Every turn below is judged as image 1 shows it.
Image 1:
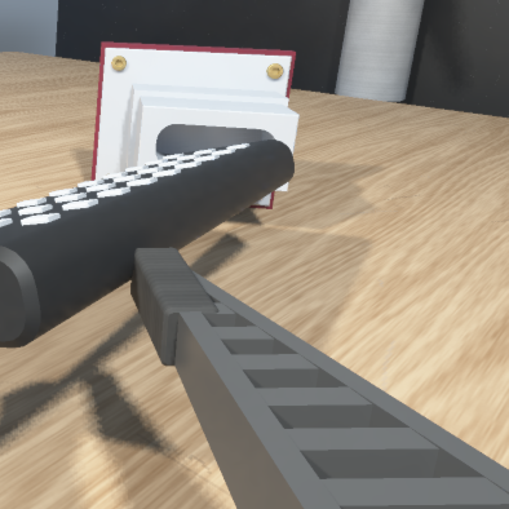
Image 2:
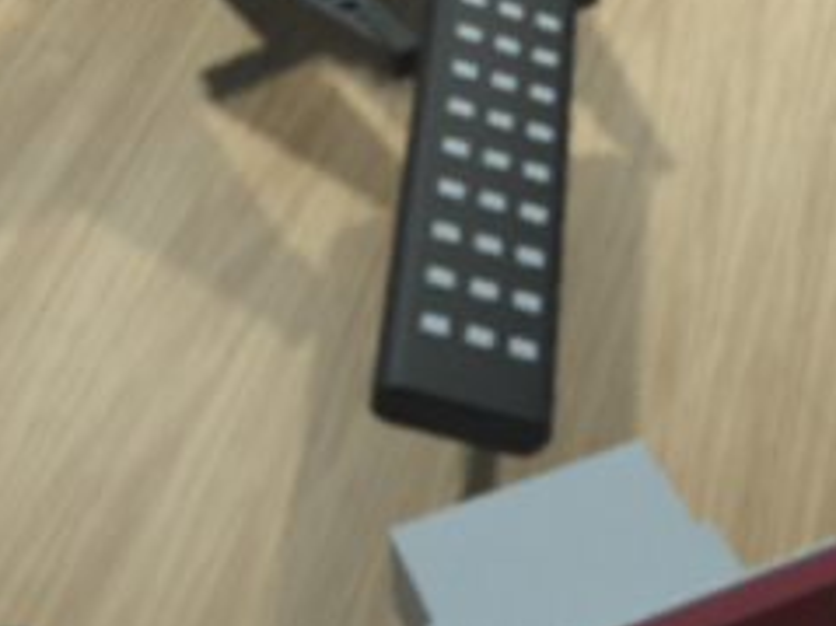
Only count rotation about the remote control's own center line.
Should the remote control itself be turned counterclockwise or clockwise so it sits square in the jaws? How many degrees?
clockwise, 13.3°

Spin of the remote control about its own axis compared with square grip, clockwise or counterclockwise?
counterclockwise
